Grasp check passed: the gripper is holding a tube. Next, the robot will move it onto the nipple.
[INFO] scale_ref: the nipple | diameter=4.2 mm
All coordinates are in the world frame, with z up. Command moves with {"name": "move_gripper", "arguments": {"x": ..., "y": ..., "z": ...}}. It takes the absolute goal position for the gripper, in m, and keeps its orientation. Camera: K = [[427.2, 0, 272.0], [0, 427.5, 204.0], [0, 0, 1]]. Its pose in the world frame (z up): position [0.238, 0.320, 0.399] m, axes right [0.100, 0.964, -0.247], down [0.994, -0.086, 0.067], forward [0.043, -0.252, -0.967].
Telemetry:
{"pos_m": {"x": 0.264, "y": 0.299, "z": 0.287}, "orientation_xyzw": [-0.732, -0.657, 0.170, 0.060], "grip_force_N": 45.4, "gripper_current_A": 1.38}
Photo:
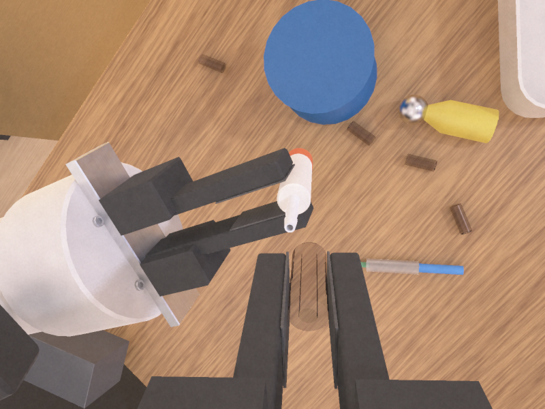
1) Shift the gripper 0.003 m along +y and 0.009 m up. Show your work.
Now at {"x": 0.264, "y": 0.299, "z": 0.287}
Move by {"x": 0.000, "y": 0.003, "z": 0.009}
x: 0.264 + 0.000 = 0.264
y: 0.299 + 0.003 = 0.302
z: 0.287 + 0.009 = 0.296
Answer: {"name": "move_gripper", "arguments": {"x": 0.264, "y": 0.302, "z": 0.296}}
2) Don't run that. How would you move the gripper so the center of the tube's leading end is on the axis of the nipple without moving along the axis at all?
{"name": "move_gripper", "arguments": {"x": 0.259, "y": 0.294, "z": 0.290}}
